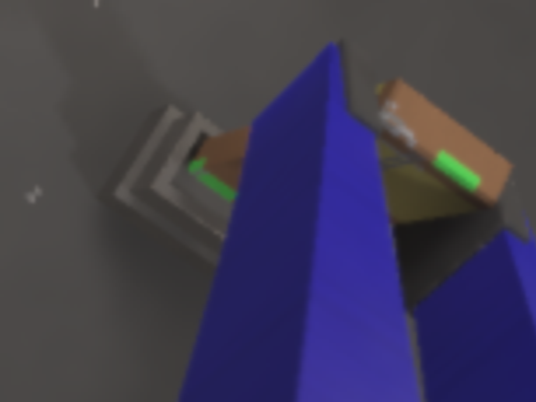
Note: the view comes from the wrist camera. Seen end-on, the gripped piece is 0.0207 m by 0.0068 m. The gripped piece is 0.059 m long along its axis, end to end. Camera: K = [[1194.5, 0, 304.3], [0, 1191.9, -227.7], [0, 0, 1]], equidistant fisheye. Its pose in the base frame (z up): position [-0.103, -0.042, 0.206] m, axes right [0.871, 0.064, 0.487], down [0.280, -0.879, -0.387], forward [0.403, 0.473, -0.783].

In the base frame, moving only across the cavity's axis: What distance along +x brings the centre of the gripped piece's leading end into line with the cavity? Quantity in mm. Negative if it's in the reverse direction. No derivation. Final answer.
2

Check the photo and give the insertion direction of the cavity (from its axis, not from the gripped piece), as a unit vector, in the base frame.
[0.00, 0.00, -1.00]

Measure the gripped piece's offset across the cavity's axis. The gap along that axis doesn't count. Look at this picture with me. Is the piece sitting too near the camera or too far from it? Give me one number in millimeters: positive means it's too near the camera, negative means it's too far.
+1 mm

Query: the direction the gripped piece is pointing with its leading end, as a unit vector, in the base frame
[0.00, 0.00, -1.00]
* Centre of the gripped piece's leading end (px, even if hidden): [243, 189]
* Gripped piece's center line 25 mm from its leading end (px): [317, 174]
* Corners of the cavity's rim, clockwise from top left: [201, 129], [313, 210], [284, 264], [169, 183]
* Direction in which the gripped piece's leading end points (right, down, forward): [-0.49, 0.39, 0.78]
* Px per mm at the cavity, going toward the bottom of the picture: 5.7
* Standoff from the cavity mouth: 3 mm
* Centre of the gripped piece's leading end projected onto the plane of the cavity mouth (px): [234, 191]
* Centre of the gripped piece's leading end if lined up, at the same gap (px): [252, 196]
